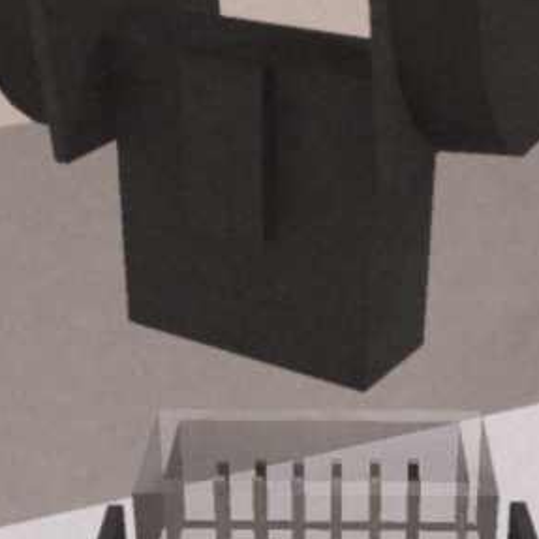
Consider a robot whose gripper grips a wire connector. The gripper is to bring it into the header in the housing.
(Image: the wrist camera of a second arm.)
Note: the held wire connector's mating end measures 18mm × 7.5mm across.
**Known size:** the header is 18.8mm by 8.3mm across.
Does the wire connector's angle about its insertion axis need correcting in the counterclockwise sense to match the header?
Yes.
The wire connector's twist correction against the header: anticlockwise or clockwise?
The twist correction is anticlockwise.
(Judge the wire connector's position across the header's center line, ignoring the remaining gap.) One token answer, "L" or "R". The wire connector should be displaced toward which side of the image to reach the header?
R
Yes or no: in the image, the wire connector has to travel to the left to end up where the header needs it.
No
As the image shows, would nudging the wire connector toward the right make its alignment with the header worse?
No
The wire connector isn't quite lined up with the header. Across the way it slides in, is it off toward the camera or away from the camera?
away
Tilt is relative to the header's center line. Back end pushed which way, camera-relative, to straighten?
Away from the camera.
